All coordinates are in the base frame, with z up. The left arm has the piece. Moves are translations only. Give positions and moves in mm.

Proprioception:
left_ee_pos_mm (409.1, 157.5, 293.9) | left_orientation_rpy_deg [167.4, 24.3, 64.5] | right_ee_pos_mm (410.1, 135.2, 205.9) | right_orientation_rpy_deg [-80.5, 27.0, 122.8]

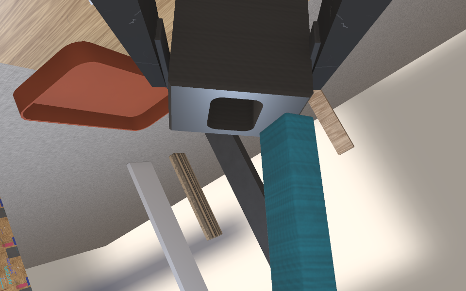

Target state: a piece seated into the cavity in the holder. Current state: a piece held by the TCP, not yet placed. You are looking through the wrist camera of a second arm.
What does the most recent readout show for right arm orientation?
[-80.5, 27.0, 122.8]

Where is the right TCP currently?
(410.1, 135.2, 205.9)
